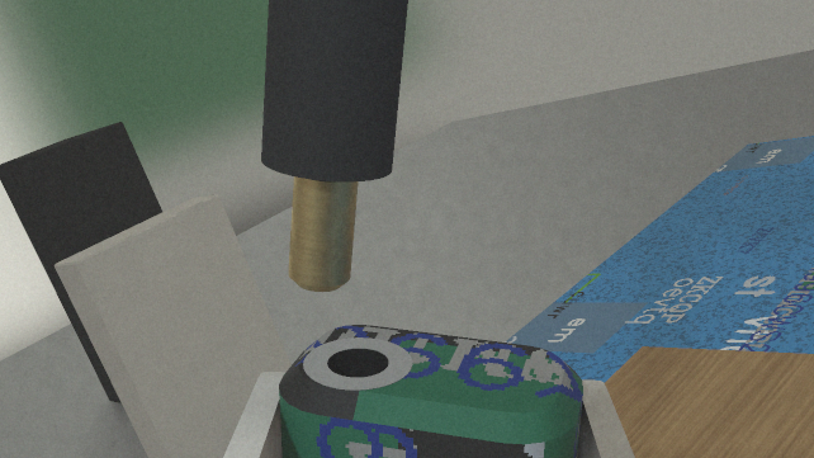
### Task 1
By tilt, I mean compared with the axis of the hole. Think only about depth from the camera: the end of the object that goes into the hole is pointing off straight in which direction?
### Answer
Toward the camera

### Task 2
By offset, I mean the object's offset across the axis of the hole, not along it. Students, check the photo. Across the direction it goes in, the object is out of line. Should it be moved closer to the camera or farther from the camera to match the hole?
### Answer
Farther

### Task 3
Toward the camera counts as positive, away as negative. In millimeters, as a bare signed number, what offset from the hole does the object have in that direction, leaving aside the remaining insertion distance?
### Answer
5.0

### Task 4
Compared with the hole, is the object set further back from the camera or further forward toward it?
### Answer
Further forward

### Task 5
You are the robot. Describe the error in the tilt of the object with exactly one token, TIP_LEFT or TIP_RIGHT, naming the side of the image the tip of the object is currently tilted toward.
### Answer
TIP_LEFT

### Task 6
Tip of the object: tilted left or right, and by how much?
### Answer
Left by 5°

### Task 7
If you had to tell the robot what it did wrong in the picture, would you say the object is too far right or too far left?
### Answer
I'd say it's too far left.

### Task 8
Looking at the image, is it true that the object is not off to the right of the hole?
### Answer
Yes
